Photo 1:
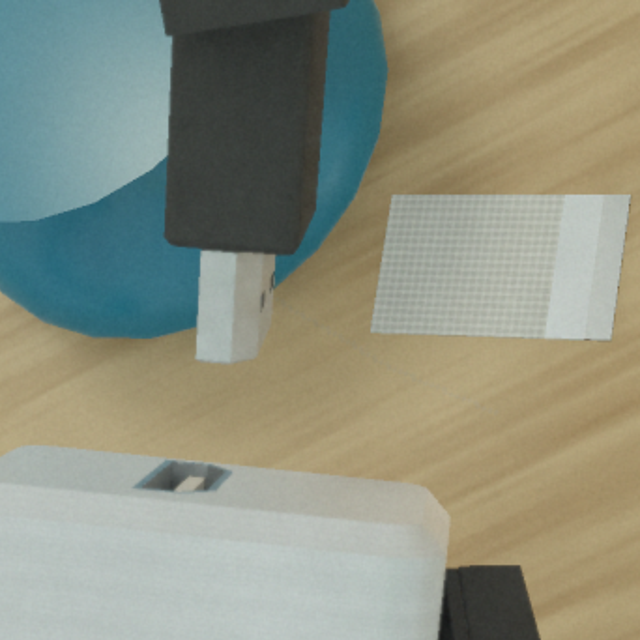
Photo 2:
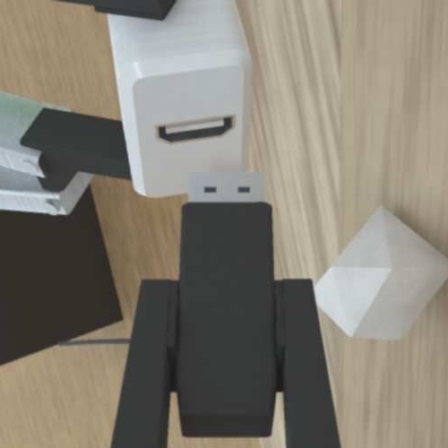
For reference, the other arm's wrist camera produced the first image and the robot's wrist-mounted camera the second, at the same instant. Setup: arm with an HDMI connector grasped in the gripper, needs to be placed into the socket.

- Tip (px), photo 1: (236, 340)
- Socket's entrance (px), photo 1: (187, 477)
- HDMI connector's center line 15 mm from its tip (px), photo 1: (247, 153)
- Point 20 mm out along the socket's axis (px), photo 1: (207, 224)
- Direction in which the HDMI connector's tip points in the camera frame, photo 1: [-0.05, 0.92, 0.39]
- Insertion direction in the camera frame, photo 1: [-0.08, 0.97, 0.21]
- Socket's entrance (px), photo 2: (195, 130)
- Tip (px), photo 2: (227, 179)
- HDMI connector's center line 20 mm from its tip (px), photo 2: (226, 268)
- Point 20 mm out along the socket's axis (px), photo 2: (214, 212)
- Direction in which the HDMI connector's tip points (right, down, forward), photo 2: [0.00, -0.84, 0.54]
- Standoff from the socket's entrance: 10.9 mm
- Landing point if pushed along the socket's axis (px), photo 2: (216, 136)
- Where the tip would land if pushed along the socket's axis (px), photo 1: (225, 473)
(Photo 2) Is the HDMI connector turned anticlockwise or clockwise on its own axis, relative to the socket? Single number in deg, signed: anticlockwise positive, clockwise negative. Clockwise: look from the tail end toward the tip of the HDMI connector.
1
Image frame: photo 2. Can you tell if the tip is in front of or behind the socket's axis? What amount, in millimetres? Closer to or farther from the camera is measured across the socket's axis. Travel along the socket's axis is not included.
3.1 mm behind
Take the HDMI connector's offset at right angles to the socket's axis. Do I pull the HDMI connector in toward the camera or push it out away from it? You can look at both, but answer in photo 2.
Pull it in toward the camera, 3.1 mm.
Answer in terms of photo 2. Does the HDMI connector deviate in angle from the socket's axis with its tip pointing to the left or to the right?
Right
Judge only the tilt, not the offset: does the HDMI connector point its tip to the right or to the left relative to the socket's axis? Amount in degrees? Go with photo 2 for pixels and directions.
11 degrees right
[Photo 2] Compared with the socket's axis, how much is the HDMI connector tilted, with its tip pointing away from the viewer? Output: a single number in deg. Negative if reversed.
2
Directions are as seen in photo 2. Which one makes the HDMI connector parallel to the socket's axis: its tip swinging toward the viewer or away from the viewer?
Toward
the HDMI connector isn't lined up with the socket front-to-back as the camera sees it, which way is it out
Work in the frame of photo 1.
back, away from the camera
